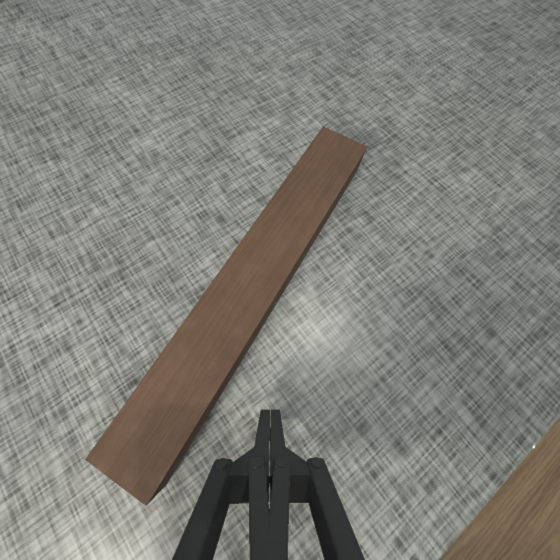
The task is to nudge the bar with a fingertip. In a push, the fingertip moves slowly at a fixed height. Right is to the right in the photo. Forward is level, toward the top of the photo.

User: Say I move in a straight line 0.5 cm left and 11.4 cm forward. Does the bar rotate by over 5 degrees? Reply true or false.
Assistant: false
